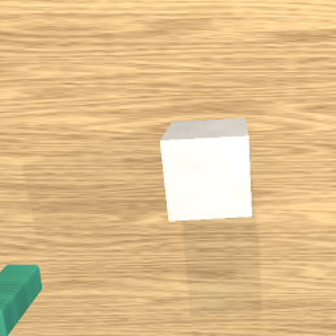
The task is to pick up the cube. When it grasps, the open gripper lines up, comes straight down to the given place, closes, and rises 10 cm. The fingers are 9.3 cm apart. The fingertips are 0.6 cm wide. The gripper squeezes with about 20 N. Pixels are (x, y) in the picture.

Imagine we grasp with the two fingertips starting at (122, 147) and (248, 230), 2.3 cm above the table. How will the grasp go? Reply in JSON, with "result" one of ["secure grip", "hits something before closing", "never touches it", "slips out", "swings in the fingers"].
{"result": "slips out"}
